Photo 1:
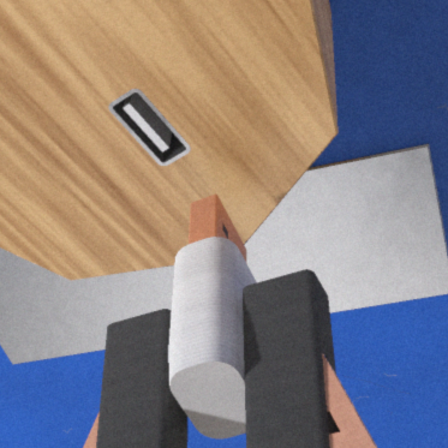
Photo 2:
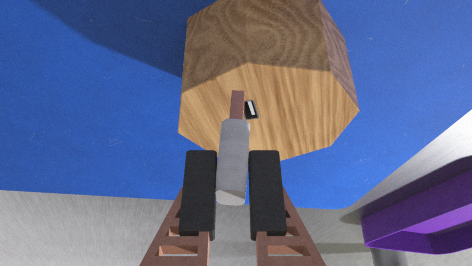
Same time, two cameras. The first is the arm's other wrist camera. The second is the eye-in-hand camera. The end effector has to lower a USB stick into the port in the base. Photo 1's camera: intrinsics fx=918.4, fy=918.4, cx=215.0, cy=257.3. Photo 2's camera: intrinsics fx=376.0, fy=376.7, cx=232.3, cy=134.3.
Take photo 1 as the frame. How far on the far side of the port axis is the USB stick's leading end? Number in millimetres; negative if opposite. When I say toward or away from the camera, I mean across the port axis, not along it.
11.3

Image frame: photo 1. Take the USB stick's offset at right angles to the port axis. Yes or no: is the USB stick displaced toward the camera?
No

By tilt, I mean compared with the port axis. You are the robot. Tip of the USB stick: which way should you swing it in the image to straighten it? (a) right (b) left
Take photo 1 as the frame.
a

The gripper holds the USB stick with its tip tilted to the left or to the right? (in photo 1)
The tip is tilted to the left.

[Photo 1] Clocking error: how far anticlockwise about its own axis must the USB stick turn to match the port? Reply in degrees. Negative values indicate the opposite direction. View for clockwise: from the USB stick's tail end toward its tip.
13

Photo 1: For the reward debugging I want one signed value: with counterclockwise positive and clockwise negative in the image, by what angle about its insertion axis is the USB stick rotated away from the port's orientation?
-13°

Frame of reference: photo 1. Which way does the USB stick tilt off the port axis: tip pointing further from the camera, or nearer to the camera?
Further
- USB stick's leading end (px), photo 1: (219, 226)
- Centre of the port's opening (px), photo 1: (150, 128)
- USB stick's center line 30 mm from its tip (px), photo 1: (217, 363)
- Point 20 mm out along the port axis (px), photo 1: (132, 208)
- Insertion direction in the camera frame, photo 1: [0.07, -0.65, 0.75]
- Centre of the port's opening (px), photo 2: (249, 110)
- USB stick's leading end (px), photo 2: (238, 100)
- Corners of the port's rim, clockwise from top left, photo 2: (240, 102), (252, 100), (257, 117), (246, 119)
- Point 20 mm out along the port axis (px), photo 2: (250, 154)
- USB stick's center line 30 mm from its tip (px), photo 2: (231, 177)
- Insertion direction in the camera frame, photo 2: [0.00, -0.86, 0.51]
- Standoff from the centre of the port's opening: 6.9 mm
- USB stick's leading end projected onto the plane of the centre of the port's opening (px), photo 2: (238, 84)
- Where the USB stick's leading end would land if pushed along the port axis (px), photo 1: (222, 199)
